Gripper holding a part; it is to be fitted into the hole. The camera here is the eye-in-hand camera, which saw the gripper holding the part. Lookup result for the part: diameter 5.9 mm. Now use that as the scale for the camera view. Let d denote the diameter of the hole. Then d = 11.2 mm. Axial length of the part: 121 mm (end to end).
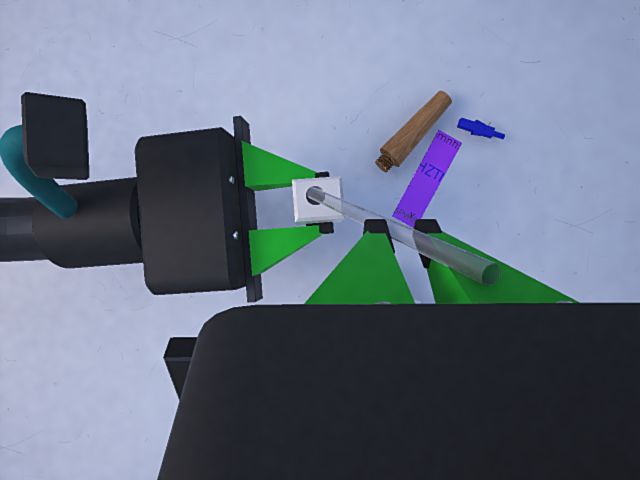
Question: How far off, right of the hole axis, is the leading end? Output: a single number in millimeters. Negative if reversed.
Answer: -2

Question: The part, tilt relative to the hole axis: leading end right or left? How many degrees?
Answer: 20 degrees left

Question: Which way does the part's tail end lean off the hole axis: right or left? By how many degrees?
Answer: 20 degrees right

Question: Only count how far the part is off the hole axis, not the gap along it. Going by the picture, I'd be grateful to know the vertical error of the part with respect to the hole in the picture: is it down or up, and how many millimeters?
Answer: Down, 2 mm

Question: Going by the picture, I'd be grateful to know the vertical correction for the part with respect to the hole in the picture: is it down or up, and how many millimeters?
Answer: Up, 2 mm

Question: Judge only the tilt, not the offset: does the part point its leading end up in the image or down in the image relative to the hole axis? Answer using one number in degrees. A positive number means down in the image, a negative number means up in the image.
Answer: -17

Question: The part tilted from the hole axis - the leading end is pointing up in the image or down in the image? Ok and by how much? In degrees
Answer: 17 degrees up
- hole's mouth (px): [315, 195]
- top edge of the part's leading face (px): [312, 187]
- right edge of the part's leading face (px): [317, 192]
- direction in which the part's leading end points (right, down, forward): [-0.37, -0.29, 0.88]
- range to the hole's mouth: 22.5 cm
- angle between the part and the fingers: 28 degrees
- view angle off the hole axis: 8 degrees

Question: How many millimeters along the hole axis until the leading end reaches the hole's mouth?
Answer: Hard to tell from nearly end-on: about 8 to 32 mm. A side view would settle it.
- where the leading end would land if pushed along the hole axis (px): [311, 199]
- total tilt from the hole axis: 27 degrees
